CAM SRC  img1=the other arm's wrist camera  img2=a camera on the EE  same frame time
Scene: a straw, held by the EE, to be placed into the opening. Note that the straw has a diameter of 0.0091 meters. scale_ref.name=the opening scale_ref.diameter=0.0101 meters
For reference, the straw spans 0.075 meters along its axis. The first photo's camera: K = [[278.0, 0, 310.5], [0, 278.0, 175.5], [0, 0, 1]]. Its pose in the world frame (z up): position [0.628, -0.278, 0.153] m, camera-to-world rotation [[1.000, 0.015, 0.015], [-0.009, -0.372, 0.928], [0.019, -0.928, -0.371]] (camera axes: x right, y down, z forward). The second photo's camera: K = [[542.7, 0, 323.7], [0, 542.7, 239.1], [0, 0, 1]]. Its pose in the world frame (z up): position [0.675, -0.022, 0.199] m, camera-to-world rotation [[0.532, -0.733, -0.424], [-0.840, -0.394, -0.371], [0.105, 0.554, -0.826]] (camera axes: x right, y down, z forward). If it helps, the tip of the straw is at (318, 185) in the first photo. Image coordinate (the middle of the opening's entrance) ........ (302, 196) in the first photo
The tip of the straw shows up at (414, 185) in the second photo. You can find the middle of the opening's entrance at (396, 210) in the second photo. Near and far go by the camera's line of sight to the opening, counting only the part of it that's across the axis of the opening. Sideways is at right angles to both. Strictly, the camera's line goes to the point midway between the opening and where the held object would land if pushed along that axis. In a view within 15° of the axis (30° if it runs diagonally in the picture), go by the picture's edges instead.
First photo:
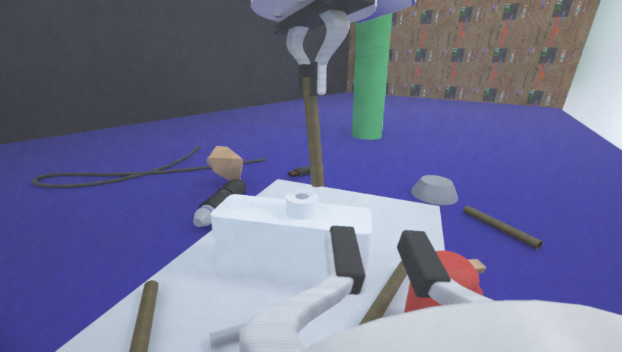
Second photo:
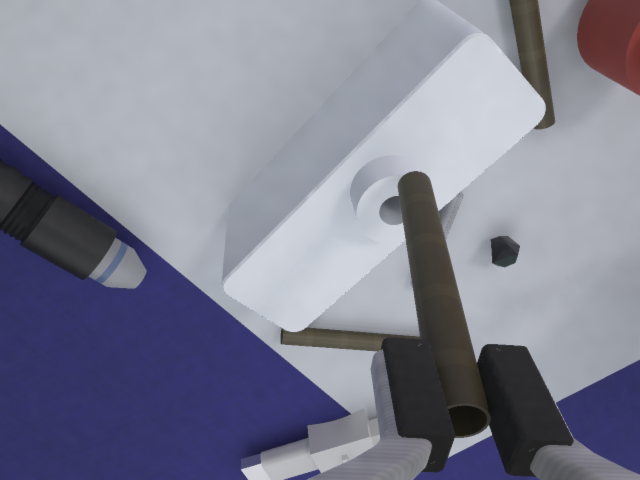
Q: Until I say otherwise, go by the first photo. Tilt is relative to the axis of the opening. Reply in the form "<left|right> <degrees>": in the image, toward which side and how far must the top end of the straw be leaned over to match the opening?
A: right 6

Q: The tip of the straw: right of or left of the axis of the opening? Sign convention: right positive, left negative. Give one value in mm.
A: 11

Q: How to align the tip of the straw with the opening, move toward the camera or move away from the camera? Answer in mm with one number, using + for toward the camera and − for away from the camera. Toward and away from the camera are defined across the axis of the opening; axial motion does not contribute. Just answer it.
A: 4

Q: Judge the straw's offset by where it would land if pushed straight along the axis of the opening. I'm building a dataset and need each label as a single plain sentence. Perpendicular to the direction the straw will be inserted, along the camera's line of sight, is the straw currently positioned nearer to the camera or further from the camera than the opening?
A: It is positioned further from the camera.

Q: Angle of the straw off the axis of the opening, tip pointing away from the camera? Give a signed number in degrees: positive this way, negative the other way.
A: -5
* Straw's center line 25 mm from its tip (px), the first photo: (315, 151)
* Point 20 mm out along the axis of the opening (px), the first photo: (302, 170)
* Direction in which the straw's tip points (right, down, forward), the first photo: [0.09, 0.96, 0.28]
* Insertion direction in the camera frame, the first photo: [-0.02, 0.93, 0.37]
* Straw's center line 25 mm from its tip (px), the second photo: (425, 239)
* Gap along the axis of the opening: 7 mm
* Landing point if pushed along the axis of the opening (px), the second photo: (408, 174)
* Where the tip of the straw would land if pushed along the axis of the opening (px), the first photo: (317, 194)

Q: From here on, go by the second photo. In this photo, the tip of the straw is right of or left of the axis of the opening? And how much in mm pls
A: 8 mm right
